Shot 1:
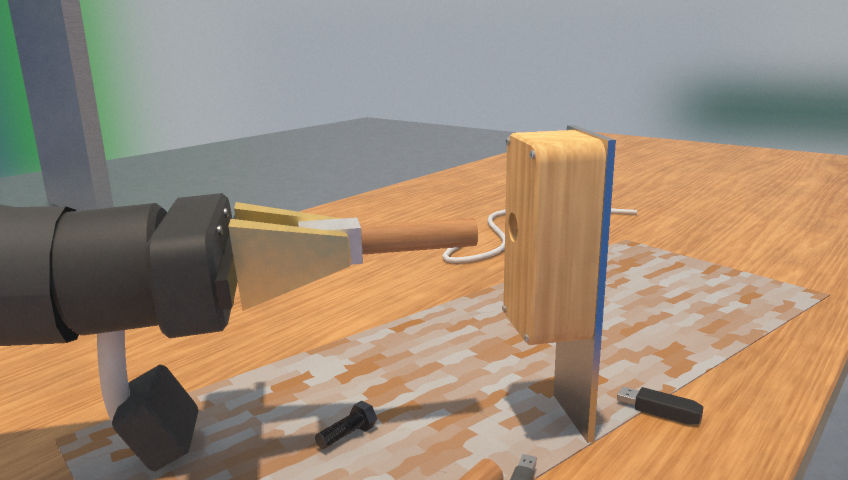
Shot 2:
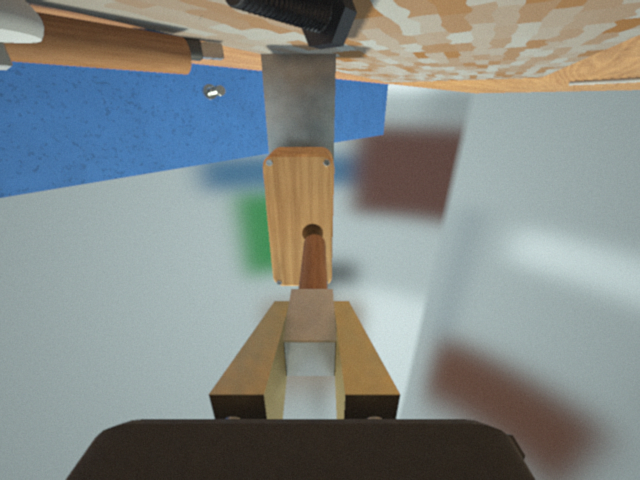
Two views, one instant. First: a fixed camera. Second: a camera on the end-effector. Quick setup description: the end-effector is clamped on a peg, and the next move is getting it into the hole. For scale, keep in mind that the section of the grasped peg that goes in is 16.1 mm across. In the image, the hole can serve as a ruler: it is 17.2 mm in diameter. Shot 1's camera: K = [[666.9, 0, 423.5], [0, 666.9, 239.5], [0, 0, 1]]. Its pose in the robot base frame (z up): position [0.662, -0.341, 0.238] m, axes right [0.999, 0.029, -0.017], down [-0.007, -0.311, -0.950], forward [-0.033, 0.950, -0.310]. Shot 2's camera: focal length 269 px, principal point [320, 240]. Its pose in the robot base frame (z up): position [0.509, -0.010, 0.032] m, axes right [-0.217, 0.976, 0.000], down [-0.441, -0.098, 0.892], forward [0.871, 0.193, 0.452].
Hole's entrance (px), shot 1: [513, 227]
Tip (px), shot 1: [474, 232]
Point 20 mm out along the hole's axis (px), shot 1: [479, 229]
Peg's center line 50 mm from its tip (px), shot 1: [387, 238]
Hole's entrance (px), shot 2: [312, 233]
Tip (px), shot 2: [314, 244]
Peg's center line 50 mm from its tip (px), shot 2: [313, 286]
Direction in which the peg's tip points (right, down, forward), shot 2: [0.00, -0.45, 0.89]
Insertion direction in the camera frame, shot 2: [0.00, -0.45, 0.89]
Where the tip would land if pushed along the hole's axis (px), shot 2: [315, 231]
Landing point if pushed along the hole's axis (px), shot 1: [511, 229]
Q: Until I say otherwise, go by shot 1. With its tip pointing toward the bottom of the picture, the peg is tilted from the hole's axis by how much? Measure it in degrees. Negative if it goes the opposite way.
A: 0
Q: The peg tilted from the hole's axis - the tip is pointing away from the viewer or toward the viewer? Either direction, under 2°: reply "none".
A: none
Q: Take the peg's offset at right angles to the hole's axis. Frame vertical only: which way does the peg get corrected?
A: Toward the top
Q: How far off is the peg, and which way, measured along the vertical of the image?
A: 1.1 mm toward the bottom
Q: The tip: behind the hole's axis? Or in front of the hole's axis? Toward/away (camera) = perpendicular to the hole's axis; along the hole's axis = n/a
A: Behind
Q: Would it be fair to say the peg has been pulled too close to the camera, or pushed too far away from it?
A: pushed
